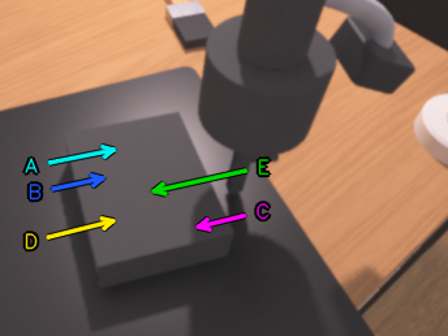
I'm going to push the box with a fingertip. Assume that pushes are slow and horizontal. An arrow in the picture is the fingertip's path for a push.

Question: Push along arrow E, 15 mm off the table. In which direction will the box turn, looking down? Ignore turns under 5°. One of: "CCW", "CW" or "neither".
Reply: neither
